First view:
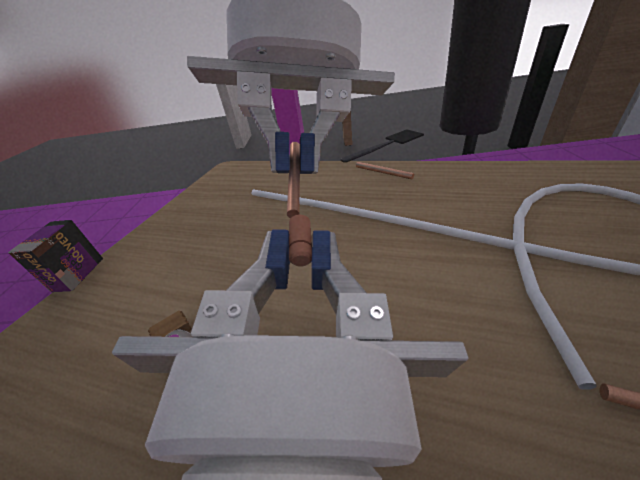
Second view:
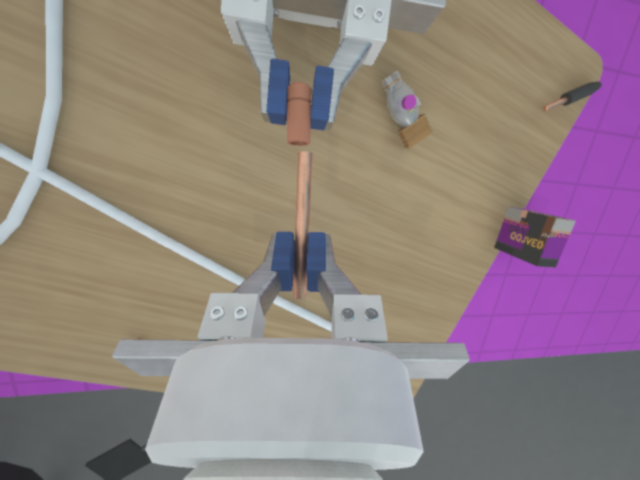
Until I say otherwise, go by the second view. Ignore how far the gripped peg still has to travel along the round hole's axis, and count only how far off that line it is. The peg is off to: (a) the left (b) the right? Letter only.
b
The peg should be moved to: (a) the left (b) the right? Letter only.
a
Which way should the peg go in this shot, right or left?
It should go left.
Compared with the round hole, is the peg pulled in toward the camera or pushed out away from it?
Pulled in
